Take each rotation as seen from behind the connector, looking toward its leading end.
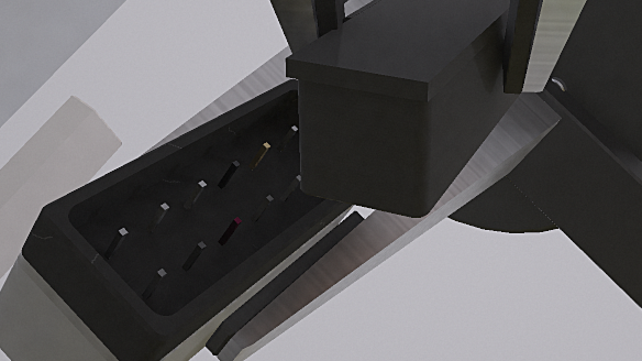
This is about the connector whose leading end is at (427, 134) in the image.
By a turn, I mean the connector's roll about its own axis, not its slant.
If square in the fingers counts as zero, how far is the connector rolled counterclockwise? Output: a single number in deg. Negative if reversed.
-21
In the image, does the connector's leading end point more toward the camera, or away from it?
away
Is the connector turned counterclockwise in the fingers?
no
